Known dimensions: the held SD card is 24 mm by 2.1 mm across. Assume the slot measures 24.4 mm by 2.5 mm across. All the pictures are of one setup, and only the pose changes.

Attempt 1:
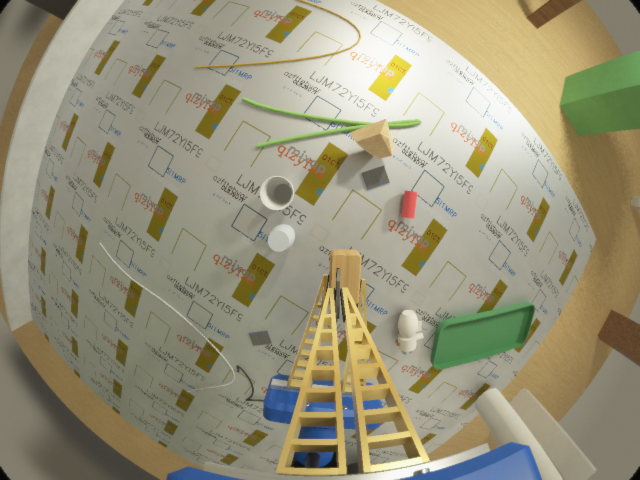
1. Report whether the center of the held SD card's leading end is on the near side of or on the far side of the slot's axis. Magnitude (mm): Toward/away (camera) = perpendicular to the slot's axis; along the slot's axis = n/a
Near side, 2.8 mm
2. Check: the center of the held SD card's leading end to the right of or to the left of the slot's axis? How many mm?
Right, 0.8 mm
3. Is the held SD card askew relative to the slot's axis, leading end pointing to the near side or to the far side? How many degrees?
Far side, 3 degrees
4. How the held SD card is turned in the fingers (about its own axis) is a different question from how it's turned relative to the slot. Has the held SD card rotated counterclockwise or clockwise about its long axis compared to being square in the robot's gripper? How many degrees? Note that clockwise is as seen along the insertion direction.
0 degrees
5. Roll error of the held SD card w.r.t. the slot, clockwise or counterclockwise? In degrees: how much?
Counterclockwise, 2 degrees
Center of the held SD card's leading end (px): (339, 285)
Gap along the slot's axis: 13.3 mm

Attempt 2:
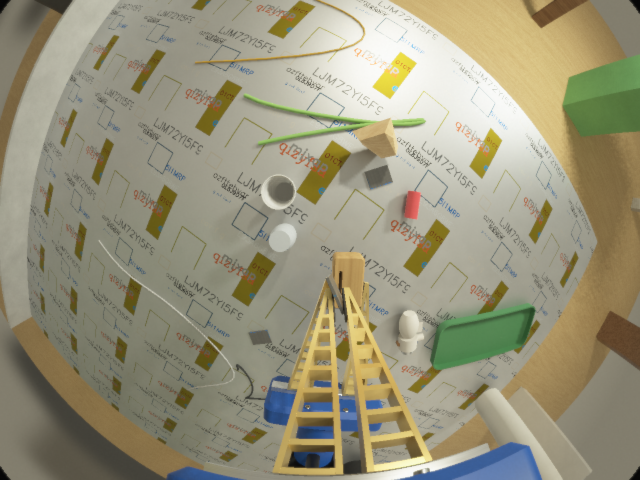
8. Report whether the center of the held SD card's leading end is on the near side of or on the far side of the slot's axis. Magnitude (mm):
Near side, 2.4 mm
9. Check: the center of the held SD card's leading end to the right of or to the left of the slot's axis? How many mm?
Left, 2.7 mm
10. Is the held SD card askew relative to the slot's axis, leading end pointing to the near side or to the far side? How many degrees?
Far side, 14 degrees
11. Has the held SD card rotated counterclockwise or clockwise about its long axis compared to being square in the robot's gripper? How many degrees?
Counterclockwise, 24 degrees
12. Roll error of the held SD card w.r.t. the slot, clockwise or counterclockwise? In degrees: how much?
Counterclockwise, 26 degrees
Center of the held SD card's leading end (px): (336, 289)
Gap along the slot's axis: 10.0 mm

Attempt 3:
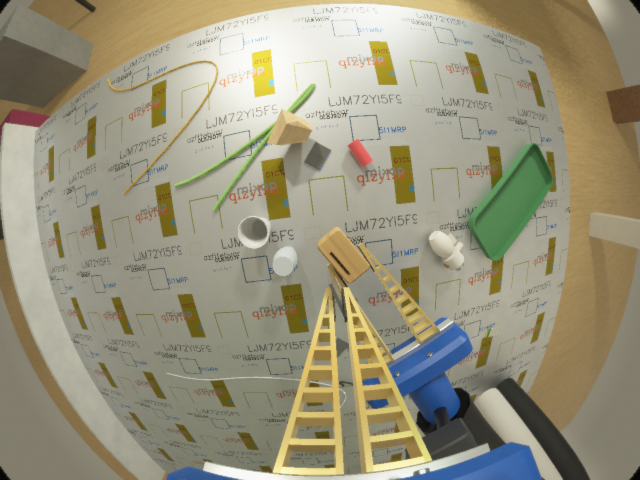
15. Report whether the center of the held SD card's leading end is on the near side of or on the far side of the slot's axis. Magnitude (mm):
Far side, 7.6 mm
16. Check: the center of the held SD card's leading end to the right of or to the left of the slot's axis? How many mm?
Left, 7.7 mm
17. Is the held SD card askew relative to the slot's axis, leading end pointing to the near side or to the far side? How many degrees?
Far side, 1 degree
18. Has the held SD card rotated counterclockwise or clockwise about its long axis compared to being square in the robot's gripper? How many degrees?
Counterclockwise, 24 degrees
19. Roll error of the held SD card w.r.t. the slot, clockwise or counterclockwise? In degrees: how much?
Clockwise, 16 degrees
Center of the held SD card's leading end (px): (334, 284)
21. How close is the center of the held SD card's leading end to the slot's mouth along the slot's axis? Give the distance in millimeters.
Hard to tell when looking along the axis: about 11 to 31 mm. A look from the side would settle it.
